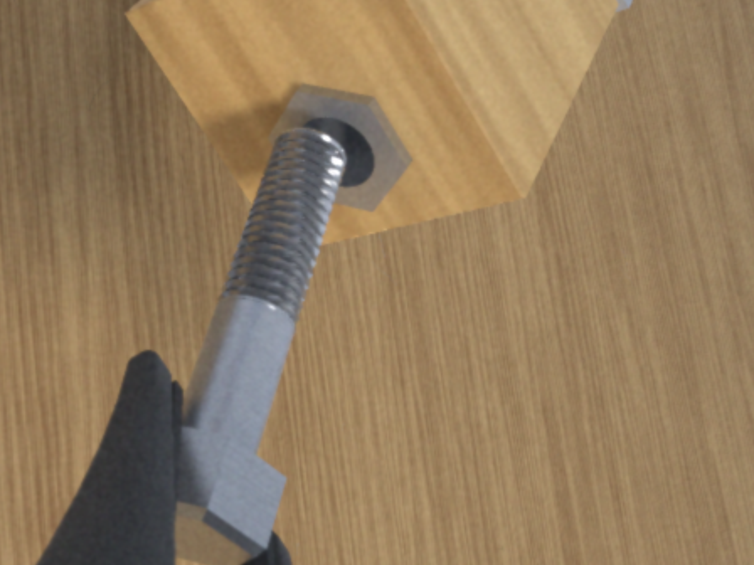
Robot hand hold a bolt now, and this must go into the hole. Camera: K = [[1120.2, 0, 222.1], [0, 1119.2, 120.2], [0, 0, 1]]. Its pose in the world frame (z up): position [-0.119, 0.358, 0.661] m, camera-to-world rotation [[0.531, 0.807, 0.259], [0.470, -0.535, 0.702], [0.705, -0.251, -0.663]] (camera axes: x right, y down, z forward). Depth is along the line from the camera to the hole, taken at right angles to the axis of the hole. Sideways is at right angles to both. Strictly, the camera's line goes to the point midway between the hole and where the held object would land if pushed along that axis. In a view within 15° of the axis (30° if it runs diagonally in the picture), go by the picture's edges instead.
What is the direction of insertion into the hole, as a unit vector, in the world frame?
[0.00, 1.00, 0.00]

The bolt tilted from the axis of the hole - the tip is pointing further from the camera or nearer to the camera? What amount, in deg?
9° nearer

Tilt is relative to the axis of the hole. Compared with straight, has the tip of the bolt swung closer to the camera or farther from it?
closer

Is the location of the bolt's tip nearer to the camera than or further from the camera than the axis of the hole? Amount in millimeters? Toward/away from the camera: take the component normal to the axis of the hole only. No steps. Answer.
0 mm

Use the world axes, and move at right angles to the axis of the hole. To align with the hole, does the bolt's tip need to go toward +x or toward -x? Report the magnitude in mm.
3 mm +x

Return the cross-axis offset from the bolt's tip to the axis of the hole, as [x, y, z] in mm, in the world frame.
[3.0, 0.0, 1.4]

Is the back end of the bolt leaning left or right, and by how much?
Right, 15°

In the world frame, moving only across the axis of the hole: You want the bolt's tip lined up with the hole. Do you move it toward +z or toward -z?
+z

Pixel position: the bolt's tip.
(311, 150)

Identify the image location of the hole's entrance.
(335, 152)

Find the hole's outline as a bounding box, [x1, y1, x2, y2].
[297, 117, 374, 186]

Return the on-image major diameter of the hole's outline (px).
84

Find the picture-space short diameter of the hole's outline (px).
61

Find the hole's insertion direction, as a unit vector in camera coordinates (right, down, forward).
[0.47, -0.54, 0.70]

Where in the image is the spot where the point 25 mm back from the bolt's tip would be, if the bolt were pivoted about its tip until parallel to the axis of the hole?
(238, 247)

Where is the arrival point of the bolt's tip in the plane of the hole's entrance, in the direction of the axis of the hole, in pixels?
(319, 139)
